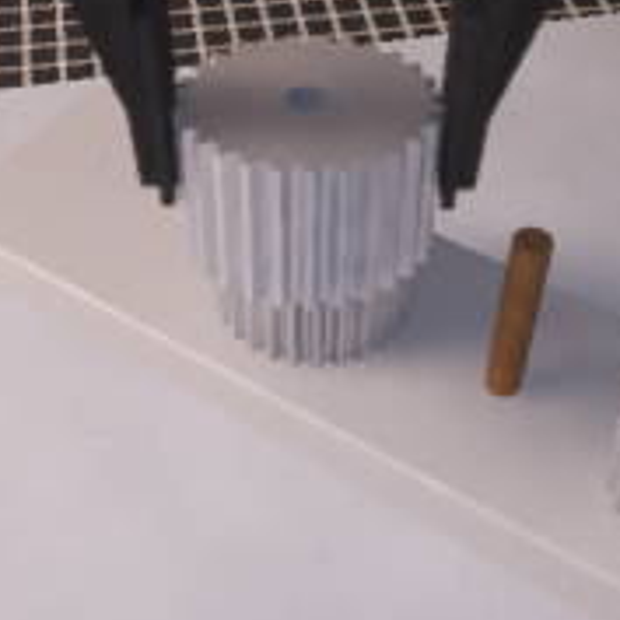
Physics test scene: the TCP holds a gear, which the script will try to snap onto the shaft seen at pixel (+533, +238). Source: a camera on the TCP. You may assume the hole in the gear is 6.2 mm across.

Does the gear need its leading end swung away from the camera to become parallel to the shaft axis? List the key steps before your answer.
If it were straight, the gear would be seen about 47° from end-on
It's seen about 54° from end-on
Its tail end leans 54 - 47 = 7° away from the camera, so its leading end points towards the camera
Final answer: yes

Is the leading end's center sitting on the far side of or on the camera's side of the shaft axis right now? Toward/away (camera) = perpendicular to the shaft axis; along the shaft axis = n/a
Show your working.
Leading end at (306, 230), shaft at (533, 238)
Gap along the axis ≈ 2.4 mm
Pushed straight on, it lands at (306, 243)
Its miss has a component of 25.9 px towards the camera
Scale that way ≈ 4.8 px/mm
Offset = 25.9 / 4.8 = 5.4 mm
Final answer: camera's side

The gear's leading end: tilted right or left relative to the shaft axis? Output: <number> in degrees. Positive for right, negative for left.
1
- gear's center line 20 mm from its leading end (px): (307, 106)
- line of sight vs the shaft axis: 47°
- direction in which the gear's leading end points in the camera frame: [0.01, 0.74, 0.68]
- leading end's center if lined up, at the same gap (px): (535, 226)
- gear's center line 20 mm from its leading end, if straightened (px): (307, 117)
